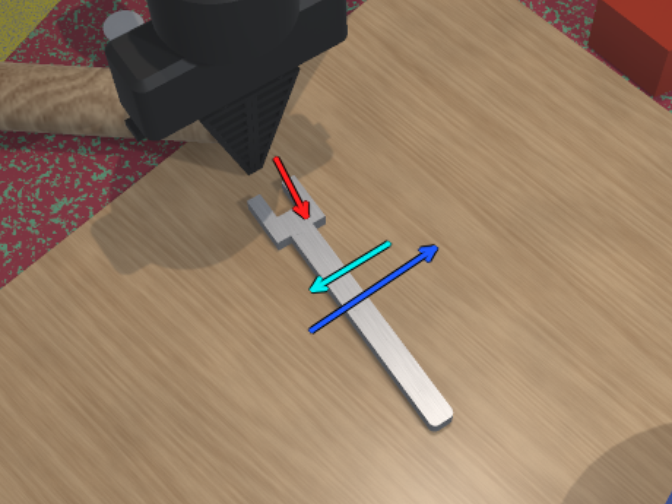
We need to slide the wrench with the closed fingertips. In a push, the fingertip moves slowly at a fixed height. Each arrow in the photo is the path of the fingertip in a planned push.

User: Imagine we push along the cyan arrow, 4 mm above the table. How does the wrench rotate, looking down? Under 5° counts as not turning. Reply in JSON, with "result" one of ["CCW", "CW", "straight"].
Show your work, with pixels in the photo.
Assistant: The push goes from (388, 243) to (312, 289).
In the photo, it goes mostly left.
The center of mass is at (345, 292).
The push's line passes above the center of mass.
Pushing left, above the center of mass, turns it counterclockwise.
Answer: {"result": "CCW"}
